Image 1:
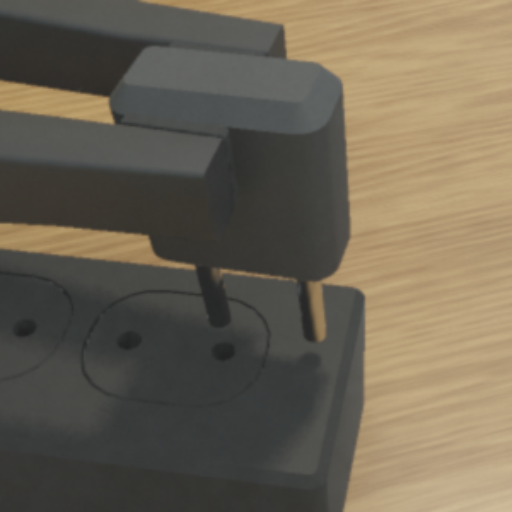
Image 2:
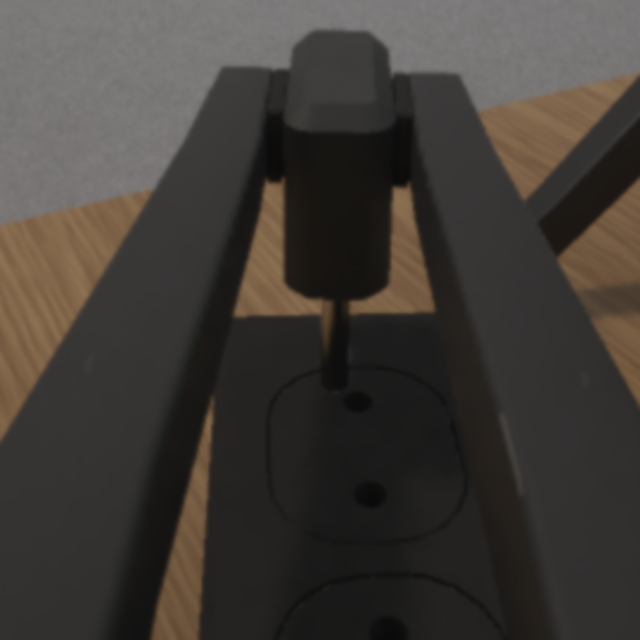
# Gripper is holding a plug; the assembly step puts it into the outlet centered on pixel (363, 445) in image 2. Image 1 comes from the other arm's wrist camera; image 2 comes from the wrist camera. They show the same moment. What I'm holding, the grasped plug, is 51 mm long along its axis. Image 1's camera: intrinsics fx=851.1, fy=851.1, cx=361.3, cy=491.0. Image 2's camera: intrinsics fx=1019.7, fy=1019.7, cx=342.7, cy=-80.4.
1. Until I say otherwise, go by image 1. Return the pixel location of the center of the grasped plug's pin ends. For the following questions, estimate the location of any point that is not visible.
(267, 328)
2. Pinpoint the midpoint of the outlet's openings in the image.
(176, 345)
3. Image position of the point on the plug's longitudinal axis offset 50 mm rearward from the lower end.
(223, 78)
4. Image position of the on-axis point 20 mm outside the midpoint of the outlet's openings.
(155, 268)
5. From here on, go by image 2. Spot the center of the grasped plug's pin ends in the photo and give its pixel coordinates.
(335, 344)
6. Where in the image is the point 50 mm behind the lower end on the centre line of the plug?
(340, 68)
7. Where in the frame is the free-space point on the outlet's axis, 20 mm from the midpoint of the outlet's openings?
(368, 329)
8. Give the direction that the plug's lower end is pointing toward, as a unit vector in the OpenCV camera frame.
[-0.02, 0.96, 0.27]
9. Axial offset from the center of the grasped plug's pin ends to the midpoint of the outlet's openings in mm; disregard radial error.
4.4 mm
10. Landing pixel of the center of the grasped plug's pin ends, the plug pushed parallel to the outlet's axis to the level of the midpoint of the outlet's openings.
(334, 366)
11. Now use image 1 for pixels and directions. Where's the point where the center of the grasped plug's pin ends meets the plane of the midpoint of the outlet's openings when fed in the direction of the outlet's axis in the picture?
(269, 344)
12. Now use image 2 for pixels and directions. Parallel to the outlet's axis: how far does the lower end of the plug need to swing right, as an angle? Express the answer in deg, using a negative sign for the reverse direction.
-1
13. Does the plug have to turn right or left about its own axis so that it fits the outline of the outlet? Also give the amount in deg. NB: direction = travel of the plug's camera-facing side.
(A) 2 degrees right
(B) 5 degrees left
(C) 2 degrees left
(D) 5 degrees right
D
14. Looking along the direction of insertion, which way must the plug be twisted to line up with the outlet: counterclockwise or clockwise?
counterclockwise
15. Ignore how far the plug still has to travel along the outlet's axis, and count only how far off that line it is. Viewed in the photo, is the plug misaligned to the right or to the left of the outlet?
Left
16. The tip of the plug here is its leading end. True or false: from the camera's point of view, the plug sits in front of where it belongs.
False
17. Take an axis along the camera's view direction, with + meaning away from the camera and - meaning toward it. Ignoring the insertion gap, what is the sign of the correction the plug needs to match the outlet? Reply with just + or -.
-
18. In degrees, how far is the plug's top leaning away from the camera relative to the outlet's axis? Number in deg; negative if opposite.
-2
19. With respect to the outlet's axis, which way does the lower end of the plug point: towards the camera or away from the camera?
away
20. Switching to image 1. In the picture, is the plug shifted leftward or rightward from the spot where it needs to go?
It's shifted rightward.
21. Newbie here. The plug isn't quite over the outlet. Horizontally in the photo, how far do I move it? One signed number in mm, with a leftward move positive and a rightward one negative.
+17.9 mm
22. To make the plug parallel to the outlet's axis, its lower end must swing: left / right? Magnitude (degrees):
left, 2 degrees
